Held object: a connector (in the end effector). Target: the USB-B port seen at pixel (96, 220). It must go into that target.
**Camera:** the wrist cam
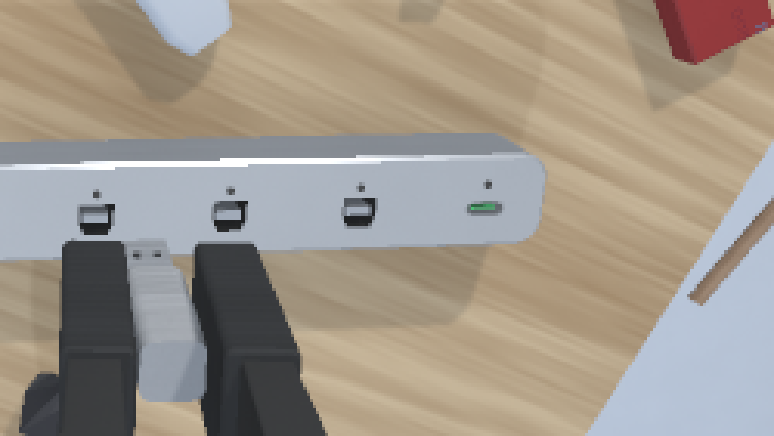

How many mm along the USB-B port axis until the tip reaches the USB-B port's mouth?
59 mm
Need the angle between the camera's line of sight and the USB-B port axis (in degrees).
25
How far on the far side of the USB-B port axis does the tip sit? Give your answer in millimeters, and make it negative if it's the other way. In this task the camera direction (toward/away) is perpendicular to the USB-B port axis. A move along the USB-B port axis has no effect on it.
-17
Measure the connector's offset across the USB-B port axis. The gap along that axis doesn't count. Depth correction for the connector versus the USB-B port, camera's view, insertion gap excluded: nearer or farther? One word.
farther
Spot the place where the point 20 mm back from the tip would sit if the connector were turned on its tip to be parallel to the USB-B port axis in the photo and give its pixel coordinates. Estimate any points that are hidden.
x=163, y=313
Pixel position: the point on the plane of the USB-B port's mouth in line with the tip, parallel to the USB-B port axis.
x=99, y=148
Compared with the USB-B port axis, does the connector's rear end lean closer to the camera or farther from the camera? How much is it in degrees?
1° farther
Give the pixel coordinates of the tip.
x=142, y=258
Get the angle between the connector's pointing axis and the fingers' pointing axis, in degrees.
4
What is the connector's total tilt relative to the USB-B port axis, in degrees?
3
